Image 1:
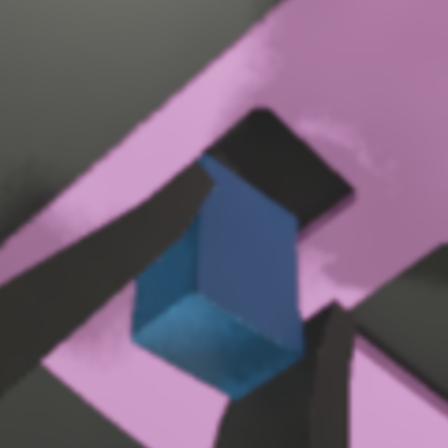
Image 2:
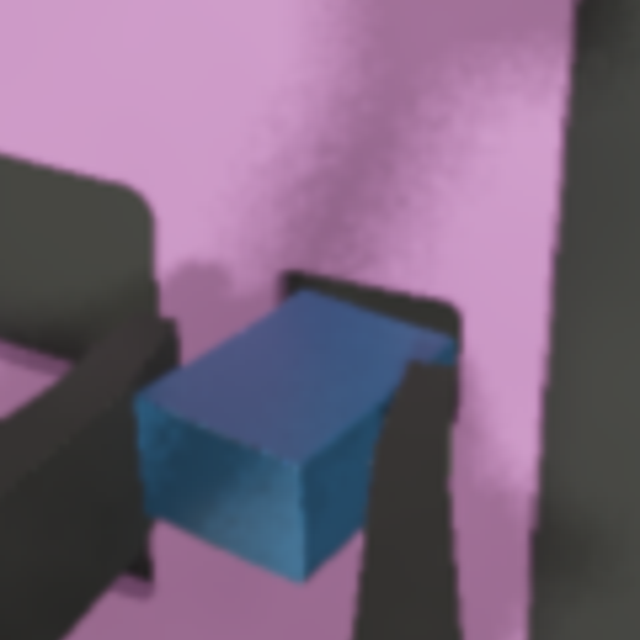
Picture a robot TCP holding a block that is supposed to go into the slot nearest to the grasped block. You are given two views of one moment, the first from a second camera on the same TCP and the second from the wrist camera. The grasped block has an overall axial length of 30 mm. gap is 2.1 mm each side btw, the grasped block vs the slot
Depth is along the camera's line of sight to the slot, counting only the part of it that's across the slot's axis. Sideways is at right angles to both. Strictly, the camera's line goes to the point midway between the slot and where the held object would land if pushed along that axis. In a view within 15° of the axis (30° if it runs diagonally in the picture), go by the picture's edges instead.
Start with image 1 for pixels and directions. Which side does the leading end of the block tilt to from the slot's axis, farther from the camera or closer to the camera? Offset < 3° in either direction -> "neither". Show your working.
If it were straight, the block would be seen about 35° from end-on
It's seen about 42° from end-on
Its tail end leans 42 - 35 = 7° farther from the camera, so its leading end points closer to the camera
Answer: closer
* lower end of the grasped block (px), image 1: x=221, y=210
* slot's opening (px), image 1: x=274, y=179
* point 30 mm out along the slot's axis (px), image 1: x=241, y=279
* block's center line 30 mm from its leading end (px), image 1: x=216, y=349
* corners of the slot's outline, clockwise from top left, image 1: x=187, y=161, x=262, y=99, x=364, y=195, x=287, y=252
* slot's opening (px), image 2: x=365, y=351
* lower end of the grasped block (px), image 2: x=375, y=369
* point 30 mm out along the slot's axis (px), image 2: x=279, y=477
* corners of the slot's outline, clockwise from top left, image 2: x=273, y=264, x=465, y=301, x=458, y=433, x=274, y=395
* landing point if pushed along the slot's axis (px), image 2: x=404, y=325
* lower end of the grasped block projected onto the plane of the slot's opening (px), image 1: x=235, y=176
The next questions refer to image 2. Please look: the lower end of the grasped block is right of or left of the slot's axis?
right
